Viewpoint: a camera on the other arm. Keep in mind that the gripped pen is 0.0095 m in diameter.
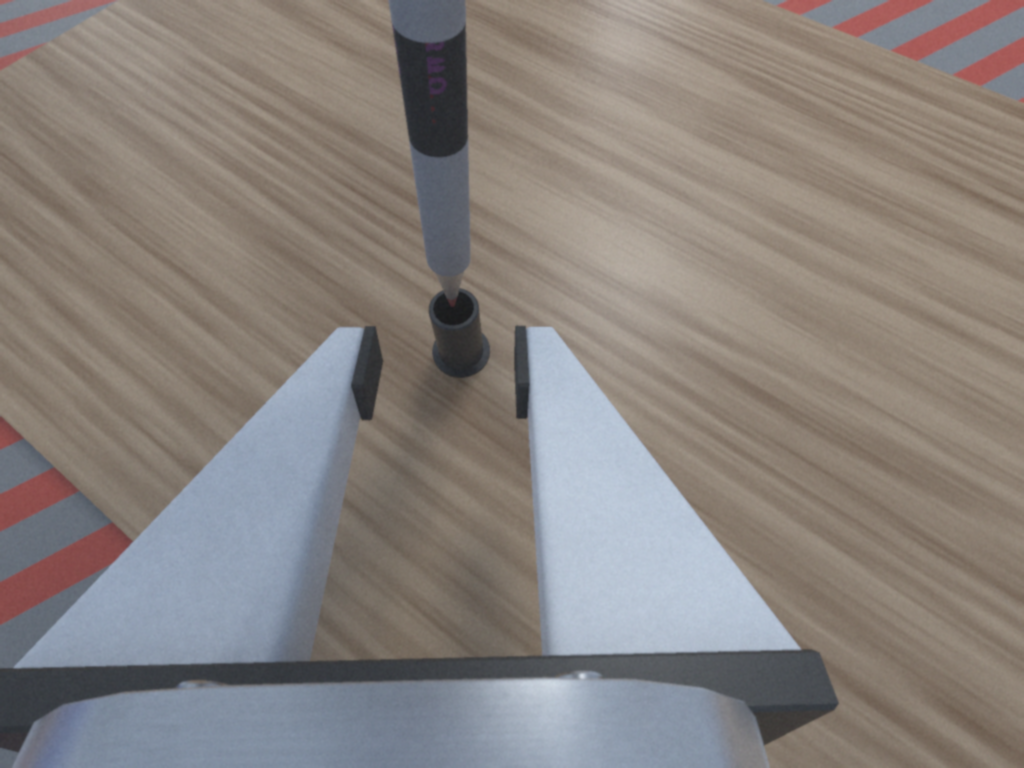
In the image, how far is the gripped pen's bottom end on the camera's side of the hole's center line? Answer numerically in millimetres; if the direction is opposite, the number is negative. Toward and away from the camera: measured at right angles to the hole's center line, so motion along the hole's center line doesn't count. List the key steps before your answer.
Leading end at [452, 305], hole at [453, 307]
Gap along the axis ≈ 2.4 mm
Pushed straight in, it lands at [453, 310]
Its miss has a component of 2.4 px toward the camera
Scale that way ≈ 3.37 px/mm
Offset = 2.4 / 3.37 = 0.7 mm
So: 0.7
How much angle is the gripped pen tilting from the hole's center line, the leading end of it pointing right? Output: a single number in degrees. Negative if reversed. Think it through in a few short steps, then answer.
Leading end at [452, 305]
50 mm back along its center line: [439, 147]
If it were straight, that would be at [422, 139]
The difference has a component of 15.2 px right
At about 6.13 px/mm, that's 15.2 / 6.13 = 2.5 mm
Its top leans asin(2.5 / 50) = 3° that way, so its leading end points left
So: -3
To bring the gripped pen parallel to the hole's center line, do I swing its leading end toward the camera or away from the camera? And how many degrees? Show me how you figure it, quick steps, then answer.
If it were straight, the gripped pen would be seen about 33° from end-on
It's seen about 31° from end-on
Its top leans 33 - 31 = 2° toward the camera, so its leading end points away from the camera
So: Toward, 2 deg
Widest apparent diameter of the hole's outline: 41 px
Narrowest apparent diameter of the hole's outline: 34 px
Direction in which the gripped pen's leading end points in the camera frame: [-0.06, 0.39, 0.92]
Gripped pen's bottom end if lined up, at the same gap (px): [452, 302]
